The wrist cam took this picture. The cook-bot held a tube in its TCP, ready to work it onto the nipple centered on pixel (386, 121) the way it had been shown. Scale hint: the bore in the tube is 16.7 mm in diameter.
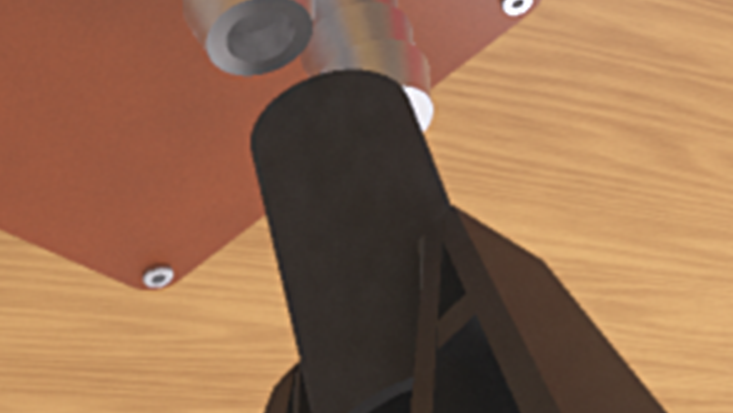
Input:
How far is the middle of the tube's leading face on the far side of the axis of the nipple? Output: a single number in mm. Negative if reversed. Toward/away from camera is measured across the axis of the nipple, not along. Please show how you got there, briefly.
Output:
Leading end at (331, 127), nipple at (386, 121)
Gap along the axis ≈ 2.9 mm
Pushed straight on, it lands at (326, 110)
Its miss has a component of 32.2 px toward the camera
Scale that way ≈ 5.06 px/mm
Offset = 32.2 / 5.06 = 6.4 mm
Answer: -6.4

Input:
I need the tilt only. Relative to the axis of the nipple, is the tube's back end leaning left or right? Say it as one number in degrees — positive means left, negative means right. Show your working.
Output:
Leading end at (331, 127)
30 mm back along its center line: (400, 349)
If it were straight, that would be at (405, 348)
The difference has a component of 4.4 px left
At about 9.75 px/mm, that's 4.4 / 9.75 = 0.5 mm
Its back end leans asin(0.5 / 30) = 1° that way, so its leading end points right
Answer: 1

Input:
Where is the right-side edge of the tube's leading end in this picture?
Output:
(410, 98)

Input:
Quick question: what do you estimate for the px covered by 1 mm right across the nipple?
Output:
7.7
